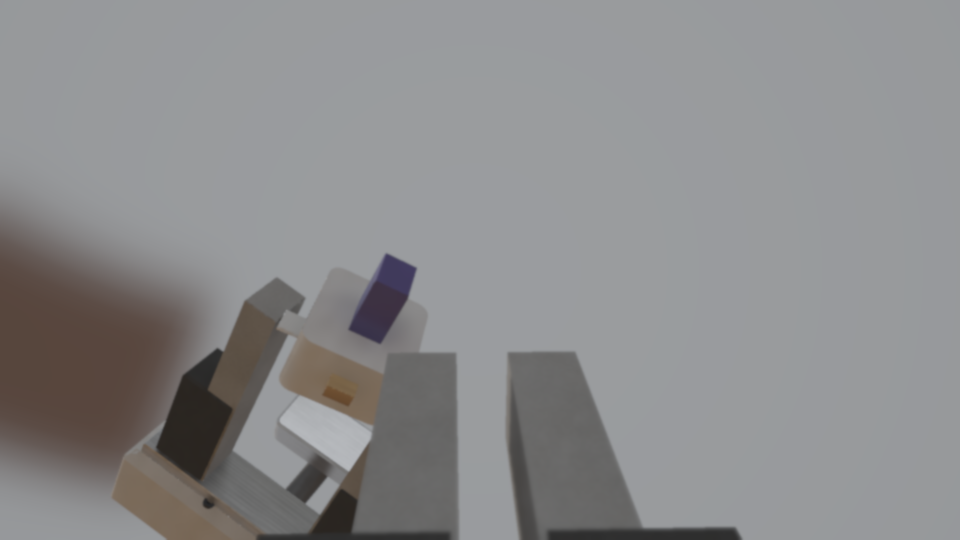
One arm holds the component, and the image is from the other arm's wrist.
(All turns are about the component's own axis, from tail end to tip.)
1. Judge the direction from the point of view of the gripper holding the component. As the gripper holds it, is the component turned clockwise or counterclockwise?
clockwise
